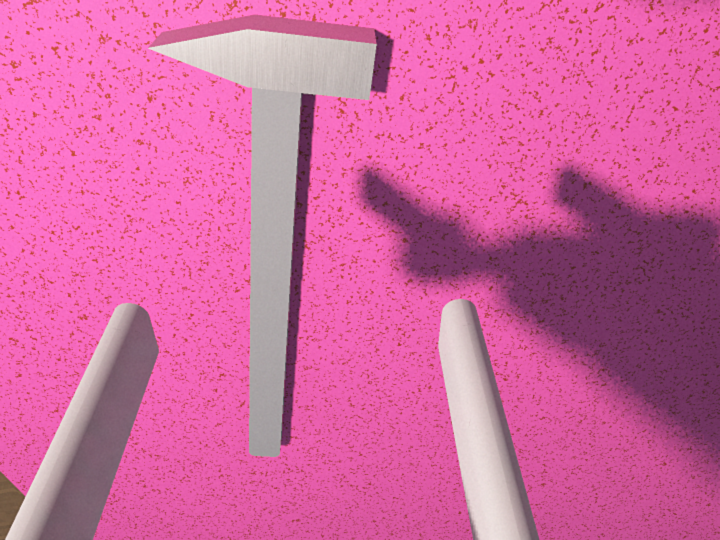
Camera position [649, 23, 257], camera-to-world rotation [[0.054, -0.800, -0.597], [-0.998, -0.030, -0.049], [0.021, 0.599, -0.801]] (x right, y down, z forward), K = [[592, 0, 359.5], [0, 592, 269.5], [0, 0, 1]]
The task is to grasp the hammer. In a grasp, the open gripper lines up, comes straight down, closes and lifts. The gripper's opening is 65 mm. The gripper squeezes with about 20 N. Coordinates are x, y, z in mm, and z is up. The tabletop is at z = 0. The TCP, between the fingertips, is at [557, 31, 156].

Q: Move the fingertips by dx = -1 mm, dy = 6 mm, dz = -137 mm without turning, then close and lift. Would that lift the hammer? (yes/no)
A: no

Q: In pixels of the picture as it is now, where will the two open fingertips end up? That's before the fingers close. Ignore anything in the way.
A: [225, 105] and [383, 105]
